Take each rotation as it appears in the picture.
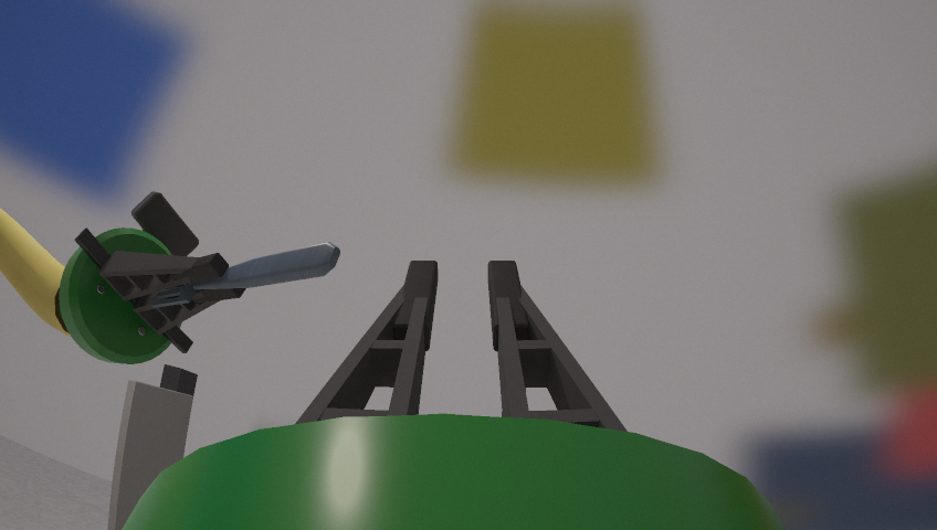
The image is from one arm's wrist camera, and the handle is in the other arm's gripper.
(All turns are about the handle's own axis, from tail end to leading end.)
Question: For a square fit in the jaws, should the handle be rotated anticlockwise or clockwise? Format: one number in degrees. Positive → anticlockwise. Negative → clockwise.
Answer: -9
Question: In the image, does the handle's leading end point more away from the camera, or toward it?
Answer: Toward
